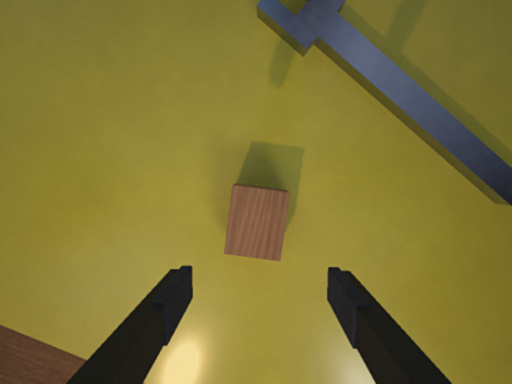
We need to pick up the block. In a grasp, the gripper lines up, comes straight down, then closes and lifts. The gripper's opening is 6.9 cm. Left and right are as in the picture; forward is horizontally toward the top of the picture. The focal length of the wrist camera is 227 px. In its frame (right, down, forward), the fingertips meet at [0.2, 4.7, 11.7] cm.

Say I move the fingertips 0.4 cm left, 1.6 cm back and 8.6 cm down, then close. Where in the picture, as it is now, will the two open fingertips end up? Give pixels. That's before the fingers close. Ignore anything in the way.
[217, 253] and [294, 254]

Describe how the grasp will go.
It's held firmly, and lifts cleanly.

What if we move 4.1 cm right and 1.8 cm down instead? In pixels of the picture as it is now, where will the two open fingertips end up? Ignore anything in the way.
[271, 267] and [388, 268]

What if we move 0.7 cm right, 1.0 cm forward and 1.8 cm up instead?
[197, 278] and [356, 280]

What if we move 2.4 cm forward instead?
[191, 237] and [328, 237]

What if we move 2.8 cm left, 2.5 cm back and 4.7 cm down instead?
[174, 283] and [268, 284]
